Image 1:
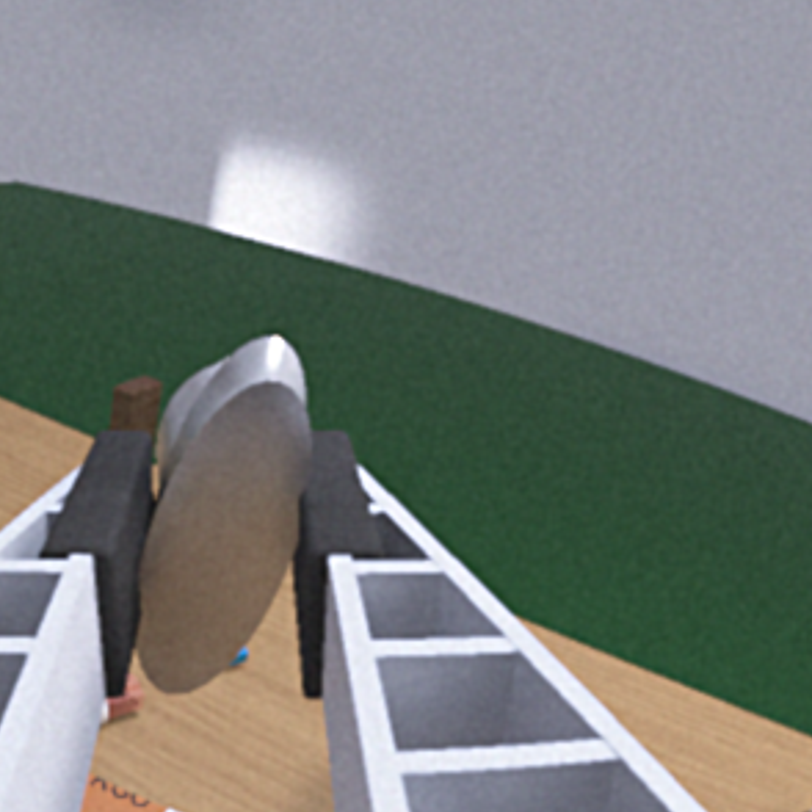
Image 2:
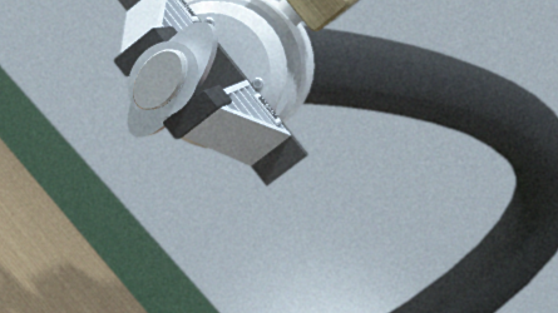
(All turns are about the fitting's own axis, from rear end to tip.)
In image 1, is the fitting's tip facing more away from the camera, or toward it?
away
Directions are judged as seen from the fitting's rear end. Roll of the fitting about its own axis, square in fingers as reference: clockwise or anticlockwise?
clockwise
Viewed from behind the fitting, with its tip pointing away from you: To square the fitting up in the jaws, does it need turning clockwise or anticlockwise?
anticlockwise
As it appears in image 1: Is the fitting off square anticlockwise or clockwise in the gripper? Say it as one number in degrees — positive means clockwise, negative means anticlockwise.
18
